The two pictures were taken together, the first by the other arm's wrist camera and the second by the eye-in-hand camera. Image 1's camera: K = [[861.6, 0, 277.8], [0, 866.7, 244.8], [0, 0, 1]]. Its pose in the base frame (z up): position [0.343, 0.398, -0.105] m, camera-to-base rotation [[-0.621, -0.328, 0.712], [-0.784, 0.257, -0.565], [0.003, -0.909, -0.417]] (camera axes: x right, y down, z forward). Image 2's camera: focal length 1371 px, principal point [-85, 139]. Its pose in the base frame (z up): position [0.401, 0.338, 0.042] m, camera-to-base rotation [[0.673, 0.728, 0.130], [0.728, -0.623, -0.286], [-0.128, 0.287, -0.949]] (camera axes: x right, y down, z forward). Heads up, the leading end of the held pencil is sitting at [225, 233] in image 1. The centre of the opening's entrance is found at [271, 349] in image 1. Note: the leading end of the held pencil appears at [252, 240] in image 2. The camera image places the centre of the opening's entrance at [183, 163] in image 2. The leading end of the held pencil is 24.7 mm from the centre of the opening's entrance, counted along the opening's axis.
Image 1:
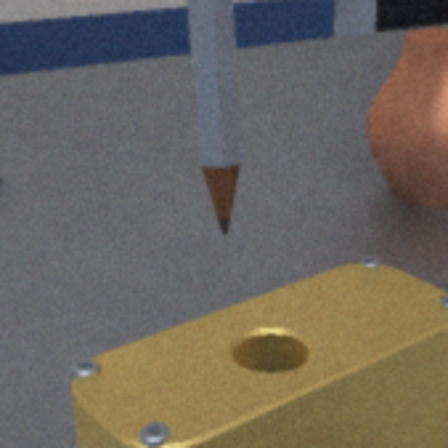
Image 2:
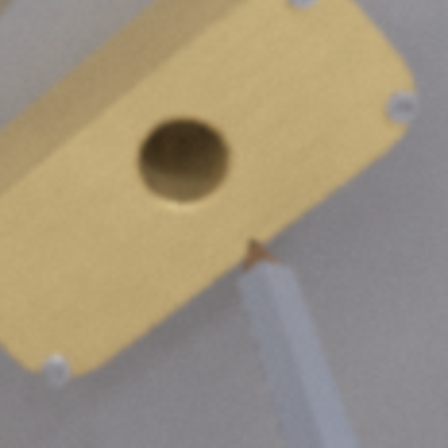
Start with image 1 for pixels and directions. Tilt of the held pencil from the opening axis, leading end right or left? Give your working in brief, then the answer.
Leading end at [225, 233]
30 mm back along its center line: [215, 91]
If it were straight, that would be at [221, 94]
The difference has a component of 6.5 px left
At about 5.0 px/mm, that's 6.5 / 5.0 = 1.3 mm
Its rear end leans asin(1.3 / 30) = 2° that way, so its leading end points right
Answer: Right

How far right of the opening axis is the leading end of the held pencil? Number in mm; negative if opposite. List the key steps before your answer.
Leading end at [225, 233], opening at [271, 349]
Gap along the axis ≈ 24.7 mm
Pushed straight in, it lands at [227, 334]
Its miss has a component of 43.4 px left
Scale that way ≈ 4.52 px/mm
Offset = 43.4 / 4.52 = 9.6 mm
Answer: -9.6

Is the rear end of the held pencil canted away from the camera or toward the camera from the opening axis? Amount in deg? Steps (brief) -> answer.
If it were straight, the held pencil would be seen about 66° from end-on
It's seen about 74° from end-on
Its rear end leans 74 - 66 = 8° away from the camera, so its leading end points toward the camera
Answer: 8° away

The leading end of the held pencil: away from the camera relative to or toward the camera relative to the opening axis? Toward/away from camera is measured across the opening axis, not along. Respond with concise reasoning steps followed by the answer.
Image 1: leading end at [225, 233], opening at [271, 349]
Image 2: leading end at [252, 240], opening at [183, 163]
Let g be the gap along the axis, d the offset away from image 1's camera, and s the offset to the right in image 1
s ≈ -9.6 mm
In image 1 it looks 24.3 mm out along the axis: 0.85 g + 0.52 d + 0.02 s = 24.3
In image 2 it looks 14.8 mm out along the axis: 0.31 g + 0.94 d - 0.11 s = 14.8
Solving: g = 24.9 mm, d = 6.4 mm
Answer: Away
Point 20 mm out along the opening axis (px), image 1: [271, 266]
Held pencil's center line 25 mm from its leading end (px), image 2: [277, 318]
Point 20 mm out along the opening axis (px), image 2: [190, 199]
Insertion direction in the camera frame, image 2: [0.13, -0.29, 0.95]
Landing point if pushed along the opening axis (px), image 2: [238, 193]

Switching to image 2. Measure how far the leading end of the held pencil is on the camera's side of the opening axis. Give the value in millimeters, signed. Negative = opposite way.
-8.0

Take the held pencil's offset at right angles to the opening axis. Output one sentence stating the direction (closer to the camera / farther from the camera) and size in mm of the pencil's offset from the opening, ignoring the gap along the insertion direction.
The pencil is 8.0 mm farther from the camera.

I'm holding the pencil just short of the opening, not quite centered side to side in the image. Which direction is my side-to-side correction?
Leftward.

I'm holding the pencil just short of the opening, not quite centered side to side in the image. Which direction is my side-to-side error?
Rightward.
